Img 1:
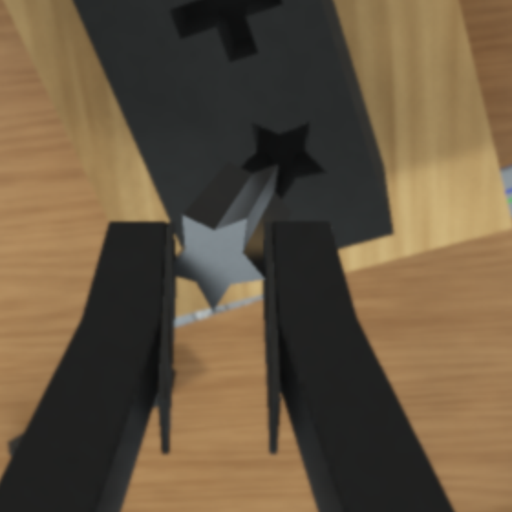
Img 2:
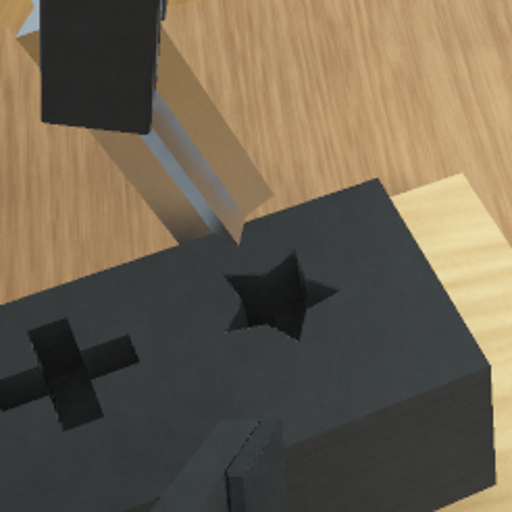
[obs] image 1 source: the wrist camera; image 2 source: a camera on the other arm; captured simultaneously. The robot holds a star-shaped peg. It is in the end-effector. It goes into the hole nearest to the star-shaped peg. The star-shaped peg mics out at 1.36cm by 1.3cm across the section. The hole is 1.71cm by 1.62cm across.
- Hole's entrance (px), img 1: (280, 159)
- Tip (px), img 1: (251, 197)
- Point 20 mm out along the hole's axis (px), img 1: (277, 207)
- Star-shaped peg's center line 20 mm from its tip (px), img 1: (234, 225)
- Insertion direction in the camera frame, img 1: [0.08, -0.53, 0.84]
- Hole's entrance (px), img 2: (276, 296)
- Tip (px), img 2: (222, 208)
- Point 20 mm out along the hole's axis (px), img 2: (256, 202)
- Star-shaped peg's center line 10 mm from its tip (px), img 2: (188, 162)
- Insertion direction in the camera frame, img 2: [-0.04, 0.65, 0.76]
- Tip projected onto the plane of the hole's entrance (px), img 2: (250, 321)
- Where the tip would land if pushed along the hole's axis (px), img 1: (258, 140)
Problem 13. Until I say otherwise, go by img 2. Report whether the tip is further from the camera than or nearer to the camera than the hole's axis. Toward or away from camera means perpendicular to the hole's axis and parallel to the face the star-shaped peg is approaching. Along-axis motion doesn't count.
Nearer
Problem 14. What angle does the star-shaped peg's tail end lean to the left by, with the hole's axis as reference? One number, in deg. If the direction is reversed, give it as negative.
15.1
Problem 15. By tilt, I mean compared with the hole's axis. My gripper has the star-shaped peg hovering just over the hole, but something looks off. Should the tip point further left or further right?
Further left.
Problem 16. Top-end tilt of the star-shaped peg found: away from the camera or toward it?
The top end is tilted 1.9° toward the camera.
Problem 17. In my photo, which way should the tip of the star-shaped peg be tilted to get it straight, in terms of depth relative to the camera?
Toward the camera
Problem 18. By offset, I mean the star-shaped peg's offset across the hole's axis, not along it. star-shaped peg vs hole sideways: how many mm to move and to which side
4.4 mm, right
